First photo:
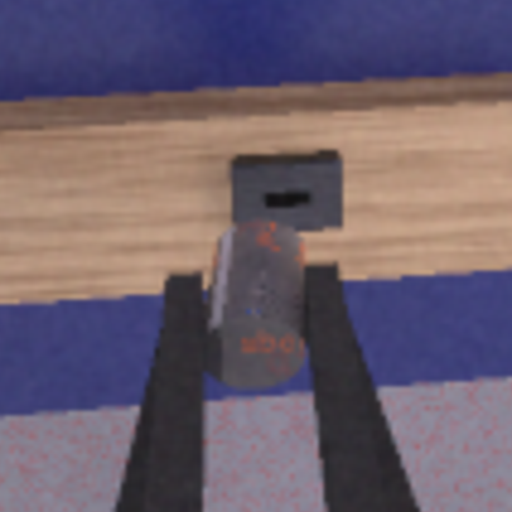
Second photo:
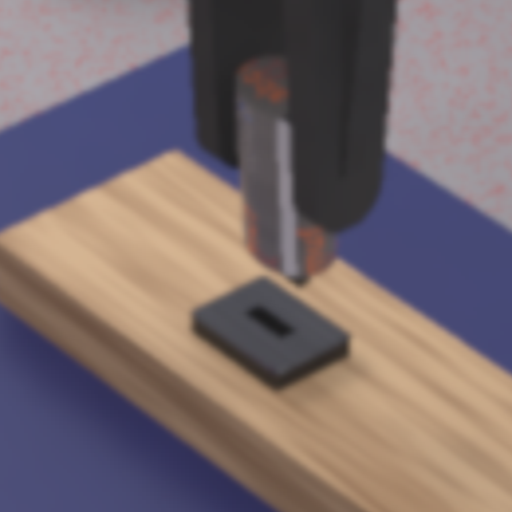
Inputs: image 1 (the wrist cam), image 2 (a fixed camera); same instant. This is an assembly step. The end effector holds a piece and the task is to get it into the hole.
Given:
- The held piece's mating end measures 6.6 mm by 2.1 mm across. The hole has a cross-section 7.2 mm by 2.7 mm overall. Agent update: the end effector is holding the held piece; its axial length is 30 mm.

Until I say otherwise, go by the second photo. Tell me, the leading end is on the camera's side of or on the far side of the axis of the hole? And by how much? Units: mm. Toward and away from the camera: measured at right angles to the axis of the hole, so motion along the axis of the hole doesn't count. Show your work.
The second photo: leading end at [291, 277], hole at [270, 321]
The first photo: leading end at [261, 234], hole at [288, 199]
Let g be the gap along the axis, d the offset away from the second photo's camera, and s the offset to the right in the second photo
s ≈ 2.5 mm
In the second photo it looks 5.4 mm out along the axis: 0.8 g + 0.6 d = 5.4
In the first photo it looks -4.3 mm across the axis (right is positive): 0.71 d - 0.7 s = -4.3
Solving: g = 9.4 mm, d = -3.6 mm
=> 3.6 mm to the camera's side
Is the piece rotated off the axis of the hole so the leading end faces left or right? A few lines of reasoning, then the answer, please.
Leading end at [291, 277]
20 mm back along its center line: [286, 153]
If it were straight, that would be at [293, 139]
The difference has a component of 6.7 px left
At about 8.57 px/mm, that's 6.7 / 8.57 = 0.8 mm
Its rear end leans asin(0.8 / 20) = 2° that way, so its leading end points right
=> Right
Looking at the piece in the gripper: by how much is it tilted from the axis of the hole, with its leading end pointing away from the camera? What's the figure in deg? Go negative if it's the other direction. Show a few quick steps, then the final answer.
Leading end at [291, 277]
20 mm back along its center line: [286, 153]
If it were straight, that would be at [293, 139]
The difference has a component of 12.3 px towards the camera
At about 4.8 px/mm, that's 12.3 / 4.8 = 2.6 mm
Its rear end leans asin(2.6 / 20) = 7° that way, so its leading end points away from the camera
=> 7
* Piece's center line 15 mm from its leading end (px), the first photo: [257, 288]
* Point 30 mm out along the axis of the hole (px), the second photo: [272, 118]
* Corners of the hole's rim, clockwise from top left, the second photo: [243, 312], [259, 304], [297, 330], [281, 339]
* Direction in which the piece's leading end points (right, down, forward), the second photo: [0.12, 0.69, 0.71]
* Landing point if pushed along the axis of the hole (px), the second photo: [290, 338]
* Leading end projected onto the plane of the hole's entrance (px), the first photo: [259, 198]
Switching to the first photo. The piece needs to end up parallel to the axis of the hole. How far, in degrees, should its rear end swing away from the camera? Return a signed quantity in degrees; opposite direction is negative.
7
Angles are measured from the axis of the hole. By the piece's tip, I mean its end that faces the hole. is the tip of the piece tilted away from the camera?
yes
